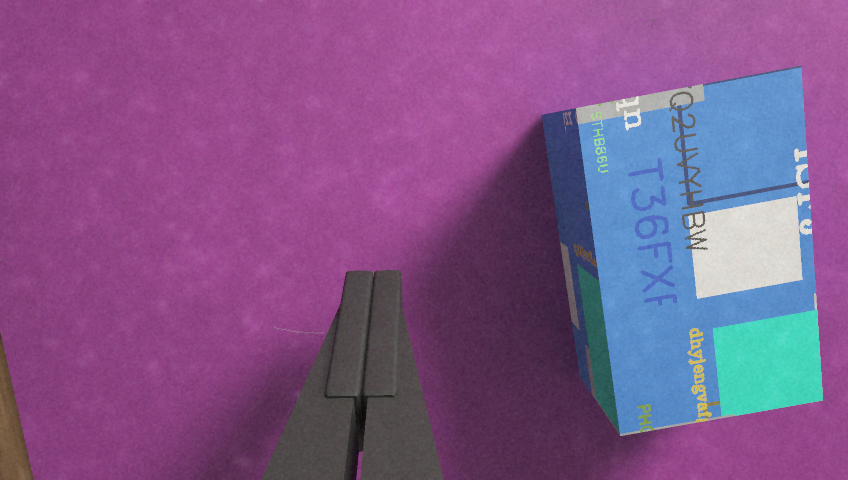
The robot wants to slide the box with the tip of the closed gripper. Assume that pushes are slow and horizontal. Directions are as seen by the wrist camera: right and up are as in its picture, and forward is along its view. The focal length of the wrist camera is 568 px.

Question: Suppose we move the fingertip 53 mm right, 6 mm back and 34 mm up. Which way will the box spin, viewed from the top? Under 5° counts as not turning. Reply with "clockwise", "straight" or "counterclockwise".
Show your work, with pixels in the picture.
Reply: The push goes from (375, 297) to (623, 139).
In the picture, it goes mostly right.
The center of mass is at (671, 247).
The push's line passes above the center of mass.
Pushing right, above the center of mass, turns it clockwise.
Answer: clockwise

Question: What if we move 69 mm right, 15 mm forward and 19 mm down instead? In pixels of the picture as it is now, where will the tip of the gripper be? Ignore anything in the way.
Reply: (660, 369)

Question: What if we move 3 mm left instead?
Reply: (361, 297)
